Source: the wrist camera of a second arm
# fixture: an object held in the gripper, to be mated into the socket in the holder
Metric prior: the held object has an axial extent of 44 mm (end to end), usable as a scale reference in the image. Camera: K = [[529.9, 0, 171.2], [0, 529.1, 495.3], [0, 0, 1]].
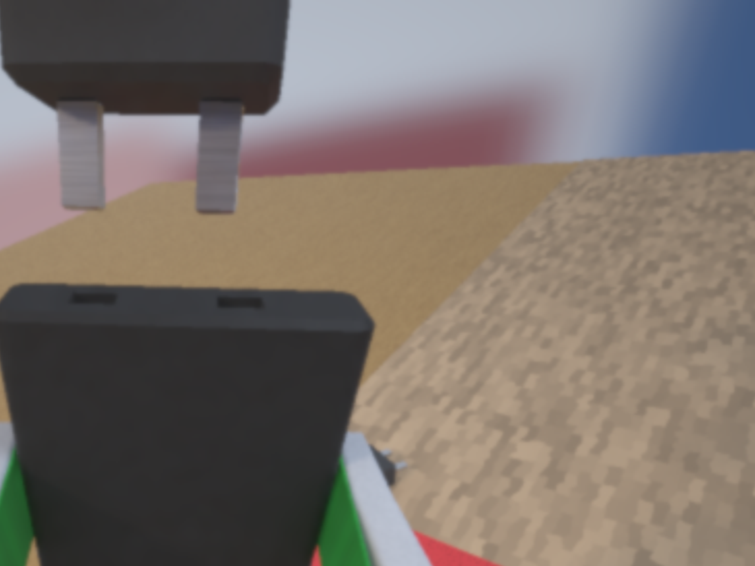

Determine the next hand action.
Tilt the object's tail end 13° toward the viewer, pivoting on its tip. Turn it 8° anticlockwise, as seen from its tail end. Shift the object 3 mm to the right and 17 mm toward the viewer. Then slide it straight in.

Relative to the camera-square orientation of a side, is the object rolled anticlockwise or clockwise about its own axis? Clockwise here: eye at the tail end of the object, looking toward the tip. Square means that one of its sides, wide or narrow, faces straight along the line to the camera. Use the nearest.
clockwise
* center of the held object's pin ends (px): (148, 212)
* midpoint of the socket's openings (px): (166, 300)
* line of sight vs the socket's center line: 71°
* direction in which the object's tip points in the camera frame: [-0.03, 0.90, 0.43]
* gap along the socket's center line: 9 mm
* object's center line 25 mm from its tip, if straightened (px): (146, 5)
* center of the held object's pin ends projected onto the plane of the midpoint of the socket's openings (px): (149, 266)
